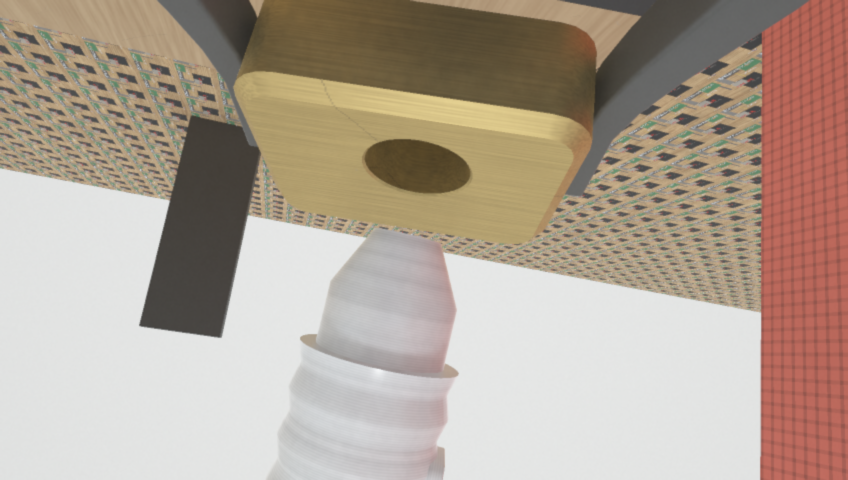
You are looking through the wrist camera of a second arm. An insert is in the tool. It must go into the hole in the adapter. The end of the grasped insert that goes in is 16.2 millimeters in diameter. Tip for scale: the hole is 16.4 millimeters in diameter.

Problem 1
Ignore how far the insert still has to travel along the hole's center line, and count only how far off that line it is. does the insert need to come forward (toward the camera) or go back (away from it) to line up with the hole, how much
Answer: back, 11 mm

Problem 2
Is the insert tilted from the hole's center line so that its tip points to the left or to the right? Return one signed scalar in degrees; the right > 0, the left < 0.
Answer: 2.8

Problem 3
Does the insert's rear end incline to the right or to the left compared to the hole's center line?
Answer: Left

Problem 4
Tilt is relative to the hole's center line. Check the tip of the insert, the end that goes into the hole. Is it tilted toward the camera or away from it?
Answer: Toward the camera
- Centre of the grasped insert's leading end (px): [408, 236]
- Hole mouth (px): [416, 170]
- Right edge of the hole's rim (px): [469, 180]
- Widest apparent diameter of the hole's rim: 107 px
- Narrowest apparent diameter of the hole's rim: 52 px
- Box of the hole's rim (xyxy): [364, 140, 470, 195]
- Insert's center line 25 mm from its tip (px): [361, 432]
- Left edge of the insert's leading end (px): [374, 228]
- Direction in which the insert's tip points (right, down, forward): [0.23, -0.97, 0.05]
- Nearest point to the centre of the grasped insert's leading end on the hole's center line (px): [399, 262]
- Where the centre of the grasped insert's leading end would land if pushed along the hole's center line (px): [426, 133]
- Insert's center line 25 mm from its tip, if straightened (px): [369, 443]
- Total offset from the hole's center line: 11 mm
